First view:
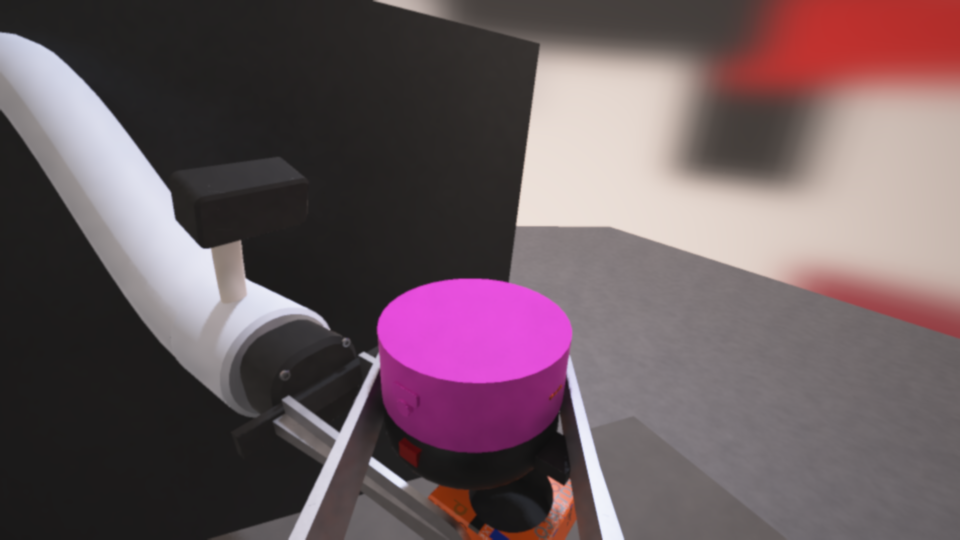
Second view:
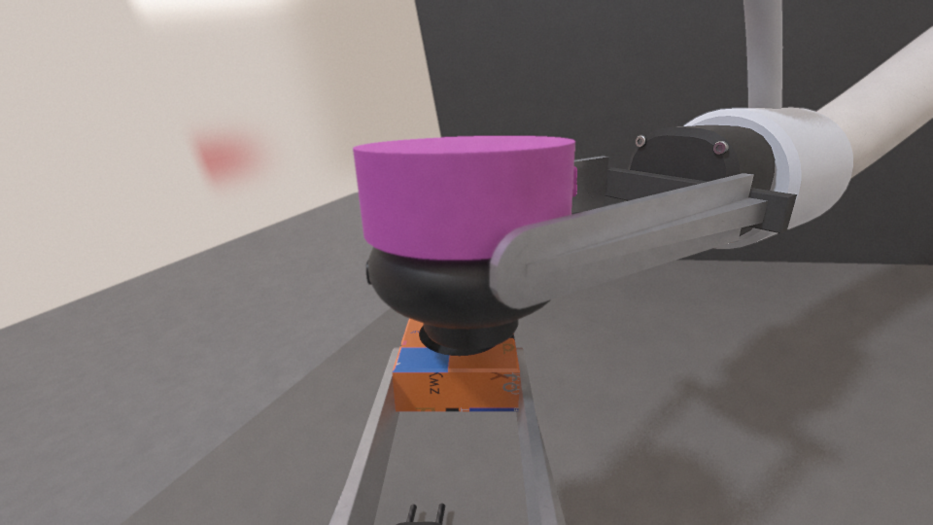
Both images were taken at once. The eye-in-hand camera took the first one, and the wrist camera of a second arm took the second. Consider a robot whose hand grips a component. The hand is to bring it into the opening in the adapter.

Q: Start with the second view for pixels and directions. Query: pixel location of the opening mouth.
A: [461, 331]
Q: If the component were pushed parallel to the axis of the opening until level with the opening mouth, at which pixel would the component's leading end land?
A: [471, 356]
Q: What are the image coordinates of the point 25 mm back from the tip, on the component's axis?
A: [468, 250]
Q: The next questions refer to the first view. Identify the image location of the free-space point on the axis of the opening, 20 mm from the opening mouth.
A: [513, 450]
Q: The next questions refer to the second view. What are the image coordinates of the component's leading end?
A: [471, 325]
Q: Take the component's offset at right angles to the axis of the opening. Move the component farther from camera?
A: Yes
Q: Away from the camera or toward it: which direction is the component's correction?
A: Away from the camera.
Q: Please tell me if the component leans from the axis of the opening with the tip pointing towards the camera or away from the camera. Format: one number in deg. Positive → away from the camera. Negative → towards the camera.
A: -1
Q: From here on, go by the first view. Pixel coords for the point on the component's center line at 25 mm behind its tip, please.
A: [472, 398]
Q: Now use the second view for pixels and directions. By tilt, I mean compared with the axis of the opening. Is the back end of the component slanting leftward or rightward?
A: It slants leftward.
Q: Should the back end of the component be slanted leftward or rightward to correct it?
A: It should be slanted rightward.
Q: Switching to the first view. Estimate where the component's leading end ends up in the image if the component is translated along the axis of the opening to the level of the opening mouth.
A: [470, 476]
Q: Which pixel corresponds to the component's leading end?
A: [470, 453]
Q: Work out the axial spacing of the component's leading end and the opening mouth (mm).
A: 11
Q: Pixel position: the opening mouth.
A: [511, 491]
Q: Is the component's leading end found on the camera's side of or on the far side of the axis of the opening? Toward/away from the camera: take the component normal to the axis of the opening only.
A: Far side
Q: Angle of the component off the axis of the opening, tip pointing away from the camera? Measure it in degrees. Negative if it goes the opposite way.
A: -1
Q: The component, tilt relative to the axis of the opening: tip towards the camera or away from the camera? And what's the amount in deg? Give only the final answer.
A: 1° towards
